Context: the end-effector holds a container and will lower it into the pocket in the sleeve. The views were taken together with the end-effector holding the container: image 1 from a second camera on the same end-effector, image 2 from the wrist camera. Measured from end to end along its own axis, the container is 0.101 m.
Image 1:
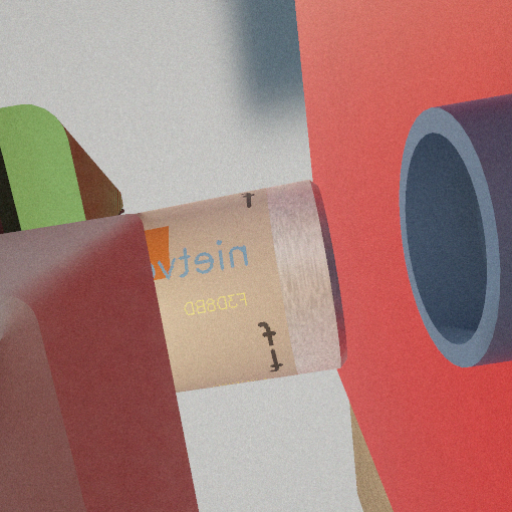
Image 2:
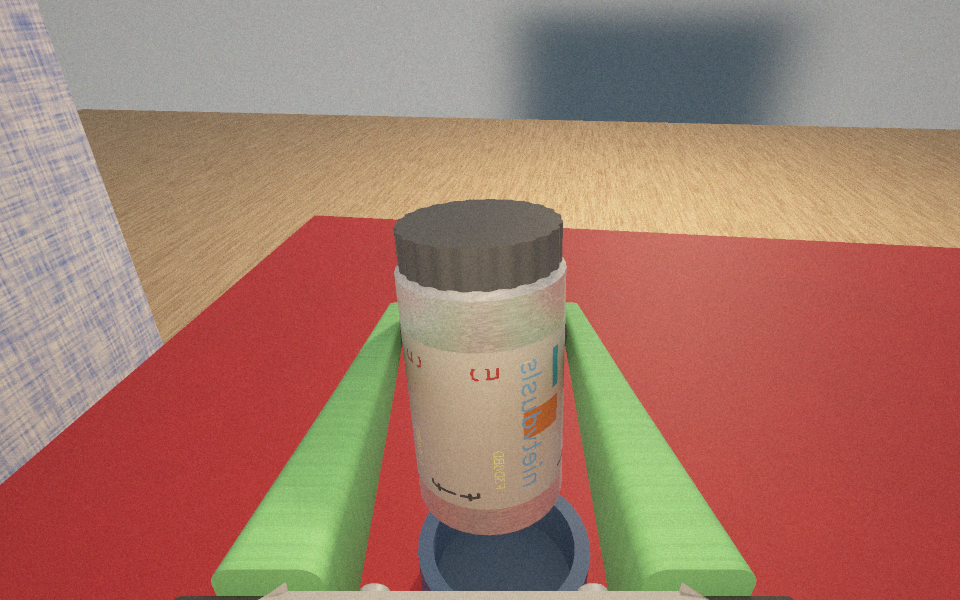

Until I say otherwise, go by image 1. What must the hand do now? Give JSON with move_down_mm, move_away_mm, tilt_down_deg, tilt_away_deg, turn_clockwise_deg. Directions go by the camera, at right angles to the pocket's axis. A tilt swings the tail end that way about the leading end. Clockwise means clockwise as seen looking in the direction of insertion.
{"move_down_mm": -3.9, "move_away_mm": -5.4, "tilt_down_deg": -1, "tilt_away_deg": -5, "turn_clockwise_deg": 0}
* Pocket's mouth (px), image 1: (438, 240)
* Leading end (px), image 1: (331, 273)
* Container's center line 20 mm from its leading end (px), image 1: (259, 285)
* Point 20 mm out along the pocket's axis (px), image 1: (362, 253)
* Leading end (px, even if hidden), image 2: (490, 482)
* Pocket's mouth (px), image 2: (503, 541)
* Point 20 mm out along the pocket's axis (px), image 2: (504, 506)
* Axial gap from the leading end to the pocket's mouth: 28.1 mm
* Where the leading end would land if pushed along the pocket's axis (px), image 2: (490, 531)
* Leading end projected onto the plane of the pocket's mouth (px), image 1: (434, 256)
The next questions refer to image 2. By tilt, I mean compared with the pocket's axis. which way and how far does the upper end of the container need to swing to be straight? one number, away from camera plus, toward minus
-4.8°
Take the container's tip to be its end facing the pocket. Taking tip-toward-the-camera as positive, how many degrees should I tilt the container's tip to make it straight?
-4.8 degrees
